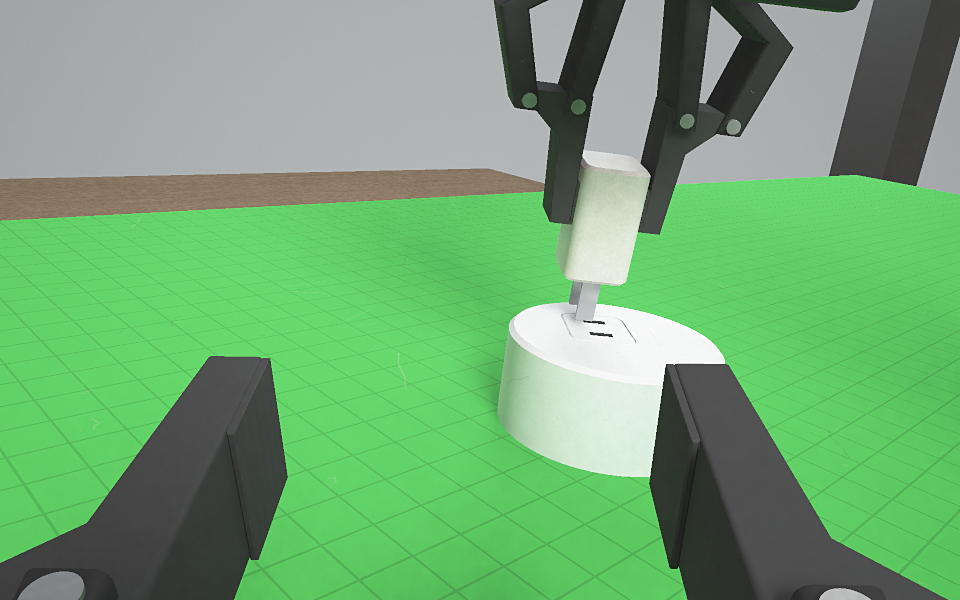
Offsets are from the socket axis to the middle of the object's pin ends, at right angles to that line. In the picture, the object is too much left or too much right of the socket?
Too much left
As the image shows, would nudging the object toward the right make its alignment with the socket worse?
No
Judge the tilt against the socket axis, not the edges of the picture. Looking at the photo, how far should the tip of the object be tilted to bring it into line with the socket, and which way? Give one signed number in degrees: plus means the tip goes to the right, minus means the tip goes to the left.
2°
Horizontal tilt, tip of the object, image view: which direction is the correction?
Right
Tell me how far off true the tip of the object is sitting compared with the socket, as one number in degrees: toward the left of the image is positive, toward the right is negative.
2°
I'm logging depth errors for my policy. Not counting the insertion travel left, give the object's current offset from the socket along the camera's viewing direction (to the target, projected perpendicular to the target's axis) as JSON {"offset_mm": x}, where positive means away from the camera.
{"offset_mm": 8}
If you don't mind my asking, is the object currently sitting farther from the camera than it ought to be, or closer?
farther
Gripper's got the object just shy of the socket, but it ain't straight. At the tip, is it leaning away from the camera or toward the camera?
Away
